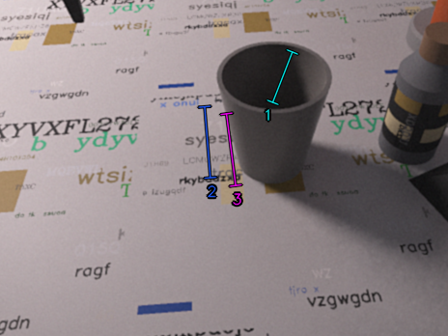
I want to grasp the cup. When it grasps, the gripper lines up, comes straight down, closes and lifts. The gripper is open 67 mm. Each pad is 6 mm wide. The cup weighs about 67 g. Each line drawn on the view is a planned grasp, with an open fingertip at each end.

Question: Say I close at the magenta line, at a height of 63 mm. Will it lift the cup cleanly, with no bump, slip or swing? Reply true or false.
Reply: false
